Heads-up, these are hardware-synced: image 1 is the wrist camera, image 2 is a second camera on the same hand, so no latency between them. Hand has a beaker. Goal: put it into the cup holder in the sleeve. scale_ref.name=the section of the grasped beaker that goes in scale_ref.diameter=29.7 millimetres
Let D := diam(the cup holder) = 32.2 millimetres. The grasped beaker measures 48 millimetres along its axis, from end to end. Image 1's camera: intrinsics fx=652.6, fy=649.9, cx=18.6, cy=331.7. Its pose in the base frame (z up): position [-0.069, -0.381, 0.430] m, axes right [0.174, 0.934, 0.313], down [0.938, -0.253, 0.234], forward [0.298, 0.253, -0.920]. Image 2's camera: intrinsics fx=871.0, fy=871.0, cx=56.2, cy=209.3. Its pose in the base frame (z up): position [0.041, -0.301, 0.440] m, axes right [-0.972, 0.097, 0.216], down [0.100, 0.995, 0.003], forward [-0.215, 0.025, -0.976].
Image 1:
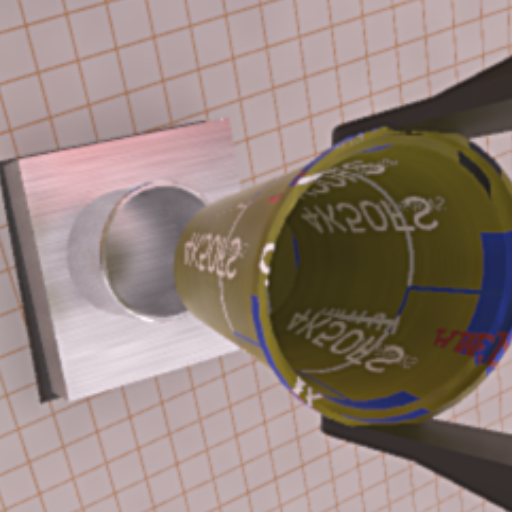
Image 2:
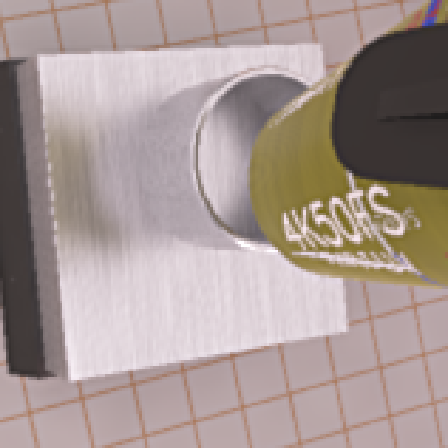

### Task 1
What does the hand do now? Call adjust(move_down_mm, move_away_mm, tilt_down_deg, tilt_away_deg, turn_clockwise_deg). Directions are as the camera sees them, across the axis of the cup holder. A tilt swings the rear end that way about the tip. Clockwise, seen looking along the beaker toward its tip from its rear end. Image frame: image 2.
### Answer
adjust(-5.5, 4.1, 8, 1, 0)
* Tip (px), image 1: (237, 264)
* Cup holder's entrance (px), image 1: (165, 252)
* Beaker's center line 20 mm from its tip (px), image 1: (289, 270)
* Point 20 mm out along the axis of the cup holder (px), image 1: (211, 251)
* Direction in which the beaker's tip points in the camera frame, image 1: [-0.17, -0.16, 0.97]
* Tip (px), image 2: (328, 186)
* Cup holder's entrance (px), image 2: (274, 159)
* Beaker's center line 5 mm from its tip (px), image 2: (347, 181)
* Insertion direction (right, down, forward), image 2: [-0.34, 0.01, 0.94]
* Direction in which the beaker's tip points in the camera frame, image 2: [-0.31, 0.14, 0.94]
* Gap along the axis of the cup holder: 2.05 cm
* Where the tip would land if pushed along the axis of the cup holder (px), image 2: (257, 190)
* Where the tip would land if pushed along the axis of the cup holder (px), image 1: (187, 263)
